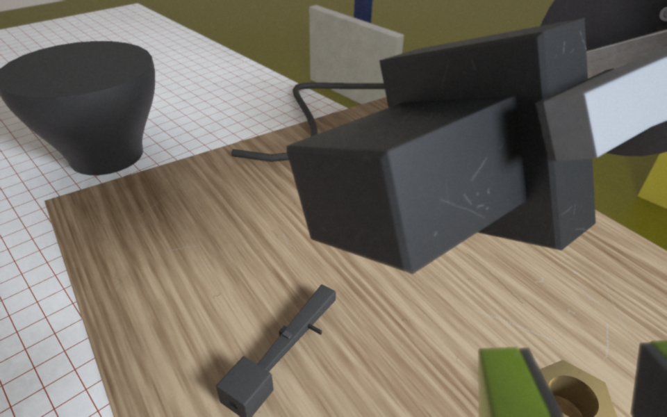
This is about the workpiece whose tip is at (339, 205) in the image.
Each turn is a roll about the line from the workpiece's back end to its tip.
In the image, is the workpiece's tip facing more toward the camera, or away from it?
toward

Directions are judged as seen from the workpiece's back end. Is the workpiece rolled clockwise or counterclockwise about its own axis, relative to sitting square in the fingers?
counterclockwise

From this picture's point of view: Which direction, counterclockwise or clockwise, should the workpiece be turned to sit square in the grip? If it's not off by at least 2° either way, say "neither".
counterclockwise

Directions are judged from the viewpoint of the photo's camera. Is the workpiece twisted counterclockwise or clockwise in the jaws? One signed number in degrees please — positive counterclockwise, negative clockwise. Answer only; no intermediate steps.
-8
